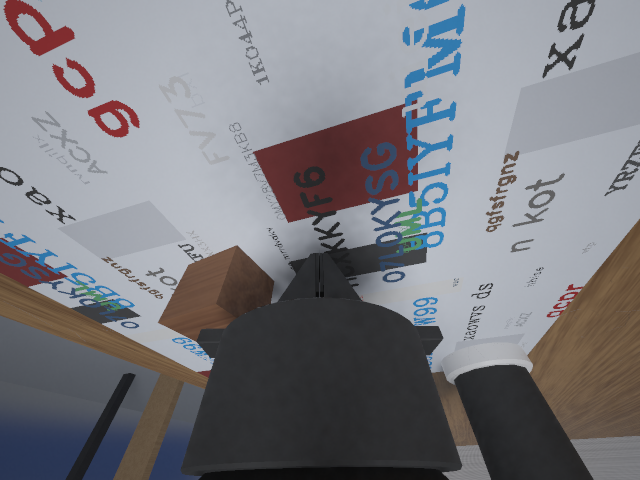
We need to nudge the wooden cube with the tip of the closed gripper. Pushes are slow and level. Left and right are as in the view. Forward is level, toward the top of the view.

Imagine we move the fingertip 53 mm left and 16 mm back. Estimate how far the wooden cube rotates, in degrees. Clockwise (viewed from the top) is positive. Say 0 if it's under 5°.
-35

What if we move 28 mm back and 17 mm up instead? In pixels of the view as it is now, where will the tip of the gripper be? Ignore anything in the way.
(319, 306)

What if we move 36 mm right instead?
(380, 255)
